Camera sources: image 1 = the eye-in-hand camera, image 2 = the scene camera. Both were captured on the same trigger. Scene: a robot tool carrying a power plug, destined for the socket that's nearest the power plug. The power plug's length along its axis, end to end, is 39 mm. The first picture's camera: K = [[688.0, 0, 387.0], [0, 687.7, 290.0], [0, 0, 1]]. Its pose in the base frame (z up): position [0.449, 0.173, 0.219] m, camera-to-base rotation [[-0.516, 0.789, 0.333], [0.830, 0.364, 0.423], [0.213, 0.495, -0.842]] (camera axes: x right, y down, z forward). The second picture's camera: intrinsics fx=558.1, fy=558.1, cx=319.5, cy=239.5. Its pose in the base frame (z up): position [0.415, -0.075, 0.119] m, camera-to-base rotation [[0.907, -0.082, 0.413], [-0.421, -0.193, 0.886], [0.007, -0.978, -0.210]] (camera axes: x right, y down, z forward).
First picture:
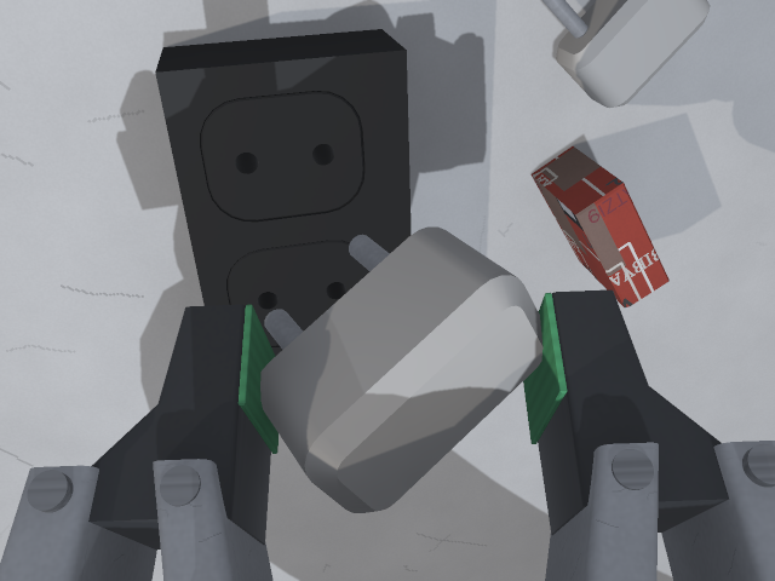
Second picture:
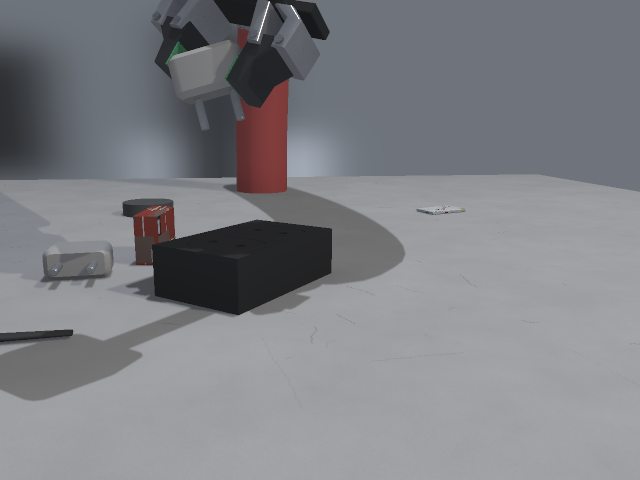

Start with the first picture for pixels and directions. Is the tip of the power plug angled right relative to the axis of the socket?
No
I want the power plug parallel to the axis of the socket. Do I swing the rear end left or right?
Left
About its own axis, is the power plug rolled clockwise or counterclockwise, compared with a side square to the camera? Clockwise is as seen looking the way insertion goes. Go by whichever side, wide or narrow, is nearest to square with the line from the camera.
Clockwise
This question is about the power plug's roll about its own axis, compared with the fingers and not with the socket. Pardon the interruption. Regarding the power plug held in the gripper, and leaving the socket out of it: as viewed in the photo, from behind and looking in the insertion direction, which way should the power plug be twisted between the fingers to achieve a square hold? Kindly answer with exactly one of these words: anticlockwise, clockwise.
clockwise
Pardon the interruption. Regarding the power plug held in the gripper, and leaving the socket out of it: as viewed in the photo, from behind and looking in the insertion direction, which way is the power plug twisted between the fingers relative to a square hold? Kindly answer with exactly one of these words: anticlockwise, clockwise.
anticlockwise
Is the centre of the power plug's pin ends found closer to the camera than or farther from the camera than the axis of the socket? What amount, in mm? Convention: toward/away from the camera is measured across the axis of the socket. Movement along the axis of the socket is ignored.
0.1 mm farther
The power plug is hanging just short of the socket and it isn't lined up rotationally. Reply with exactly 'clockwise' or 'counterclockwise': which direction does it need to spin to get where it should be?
clockwise
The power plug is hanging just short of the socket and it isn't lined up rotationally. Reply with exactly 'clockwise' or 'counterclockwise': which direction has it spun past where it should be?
counterclockwise
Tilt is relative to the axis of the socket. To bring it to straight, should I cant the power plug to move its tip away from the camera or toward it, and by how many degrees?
Tip away from the camera, 4°
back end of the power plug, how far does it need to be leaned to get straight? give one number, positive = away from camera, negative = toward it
-4°
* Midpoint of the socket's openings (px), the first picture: (285, 158)
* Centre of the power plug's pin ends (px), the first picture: (317, 281)
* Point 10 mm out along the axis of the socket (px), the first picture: (289, 173)
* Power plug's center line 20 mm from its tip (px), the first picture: (375, 339)
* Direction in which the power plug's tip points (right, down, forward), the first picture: [-0.51, -0.44, 0.74]
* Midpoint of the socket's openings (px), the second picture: (226, 243)
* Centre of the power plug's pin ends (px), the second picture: (223, 124)
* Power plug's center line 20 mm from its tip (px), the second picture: (213, 87)
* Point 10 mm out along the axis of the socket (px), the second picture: (226, 225)
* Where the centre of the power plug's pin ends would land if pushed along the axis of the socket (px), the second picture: (226, 243)
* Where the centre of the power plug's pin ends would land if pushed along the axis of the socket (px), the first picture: (285, 159)
